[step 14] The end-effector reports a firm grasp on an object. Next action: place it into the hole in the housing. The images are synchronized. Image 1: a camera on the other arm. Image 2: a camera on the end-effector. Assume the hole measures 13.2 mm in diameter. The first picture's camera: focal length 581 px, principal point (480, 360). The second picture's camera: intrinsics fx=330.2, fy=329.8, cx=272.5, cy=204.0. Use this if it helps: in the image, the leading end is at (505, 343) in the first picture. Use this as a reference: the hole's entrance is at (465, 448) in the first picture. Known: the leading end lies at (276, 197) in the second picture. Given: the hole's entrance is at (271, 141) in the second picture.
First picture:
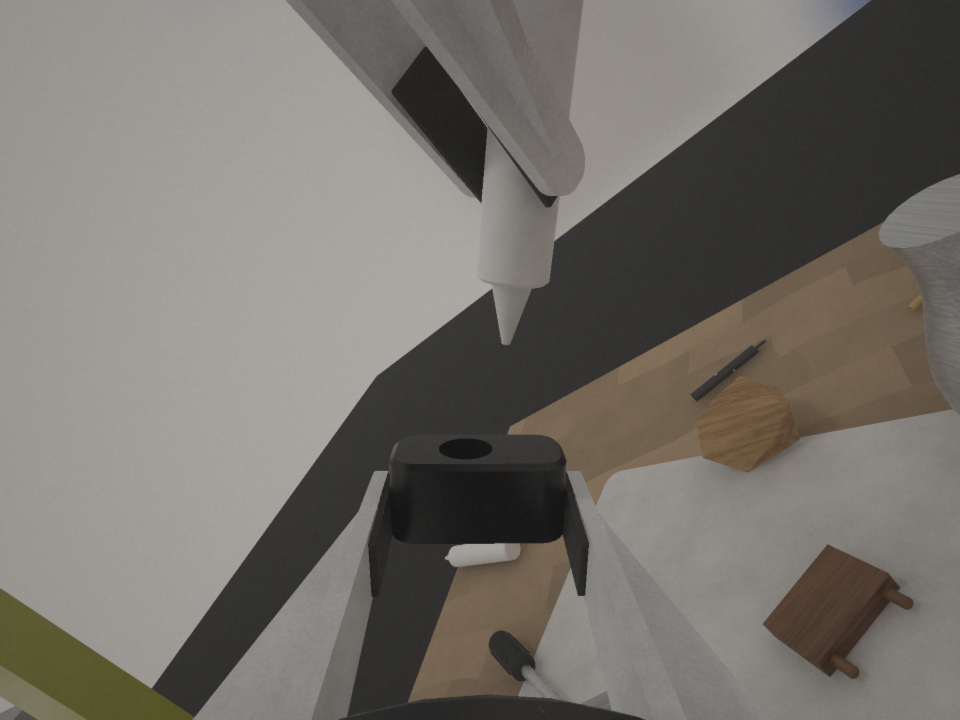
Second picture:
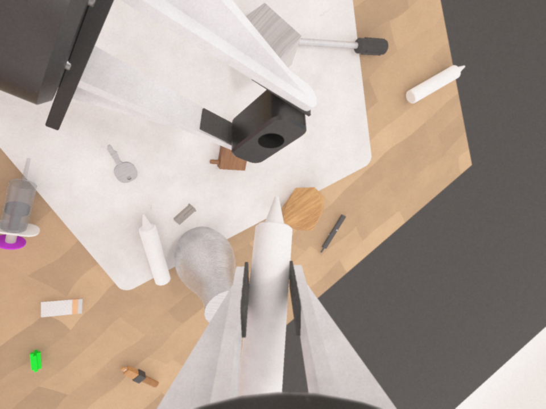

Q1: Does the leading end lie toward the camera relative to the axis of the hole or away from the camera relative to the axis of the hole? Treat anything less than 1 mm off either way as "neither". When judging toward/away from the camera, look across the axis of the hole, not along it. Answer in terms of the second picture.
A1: away
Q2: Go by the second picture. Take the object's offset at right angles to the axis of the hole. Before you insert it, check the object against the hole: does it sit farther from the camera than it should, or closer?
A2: Farther
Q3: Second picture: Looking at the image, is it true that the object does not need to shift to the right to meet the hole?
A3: Yes
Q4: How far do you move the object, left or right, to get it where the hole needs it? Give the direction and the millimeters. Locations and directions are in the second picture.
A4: 1.8 mm left
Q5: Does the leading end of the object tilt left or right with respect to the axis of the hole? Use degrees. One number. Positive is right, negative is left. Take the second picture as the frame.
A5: 7
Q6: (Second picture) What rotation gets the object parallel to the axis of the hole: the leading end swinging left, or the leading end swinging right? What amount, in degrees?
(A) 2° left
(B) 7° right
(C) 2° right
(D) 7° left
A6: D
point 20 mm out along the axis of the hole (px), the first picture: (465, 369)
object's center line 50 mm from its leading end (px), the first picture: (527, 133)
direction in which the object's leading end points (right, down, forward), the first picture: [-0.08, 0.94, 0.33]
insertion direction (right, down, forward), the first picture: [0.00, 0.97, 0.25]
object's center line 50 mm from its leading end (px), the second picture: (267, 297)
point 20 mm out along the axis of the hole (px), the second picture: (272, 176)
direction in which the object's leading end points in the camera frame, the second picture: [0.08, -0.92, 0.39]
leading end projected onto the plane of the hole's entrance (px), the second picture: (275, 157)
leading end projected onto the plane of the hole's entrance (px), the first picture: (504, 431)
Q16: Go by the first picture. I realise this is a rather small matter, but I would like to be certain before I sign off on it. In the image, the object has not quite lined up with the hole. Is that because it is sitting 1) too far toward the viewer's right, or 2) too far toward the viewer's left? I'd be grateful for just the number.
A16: 1
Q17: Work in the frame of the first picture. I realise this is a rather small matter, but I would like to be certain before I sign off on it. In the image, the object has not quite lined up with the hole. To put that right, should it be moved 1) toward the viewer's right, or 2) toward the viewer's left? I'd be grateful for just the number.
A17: 2
